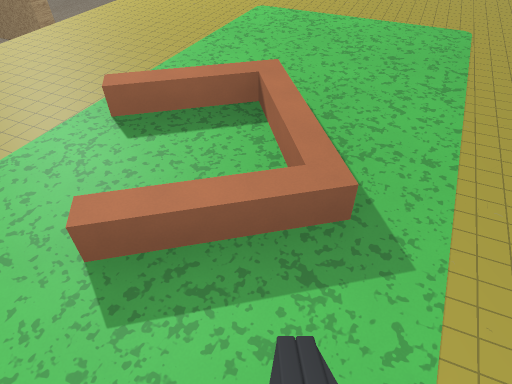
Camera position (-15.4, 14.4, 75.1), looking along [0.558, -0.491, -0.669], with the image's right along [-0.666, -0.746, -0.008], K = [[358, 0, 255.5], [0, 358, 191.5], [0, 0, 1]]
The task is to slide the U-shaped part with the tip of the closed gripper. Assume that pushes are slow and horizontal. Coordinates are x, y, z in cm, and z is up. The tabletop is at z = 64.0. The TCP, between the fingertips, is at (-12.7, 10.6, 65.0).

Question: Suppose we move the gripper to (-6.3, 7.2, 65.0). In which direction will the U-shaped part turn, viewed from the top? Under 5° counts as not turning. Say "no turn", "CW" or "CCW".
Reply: no turn

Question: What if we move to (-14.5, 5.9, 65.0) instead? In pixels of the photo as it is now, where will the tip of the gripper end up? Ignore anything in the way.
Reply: (437, 290)
